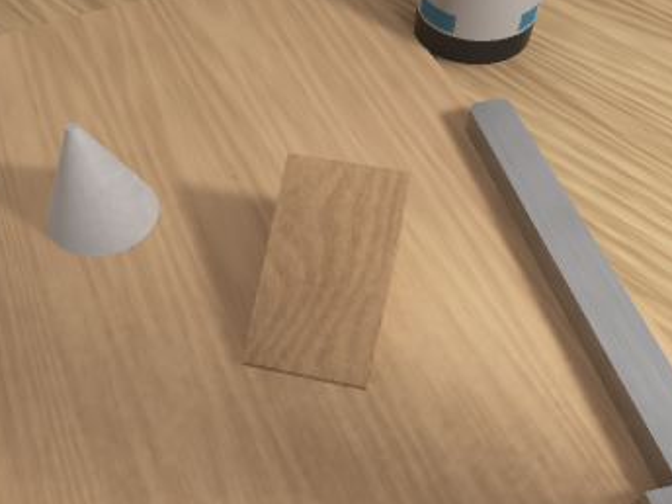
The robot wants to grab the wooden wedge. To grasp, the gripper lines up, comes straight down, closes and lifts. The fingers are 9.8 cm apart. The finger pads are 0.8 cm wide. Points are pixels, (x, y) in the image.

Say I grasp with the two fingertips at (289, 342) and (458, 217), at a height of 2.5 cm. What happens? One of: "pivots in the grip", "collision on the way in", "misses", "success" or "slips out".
slips out
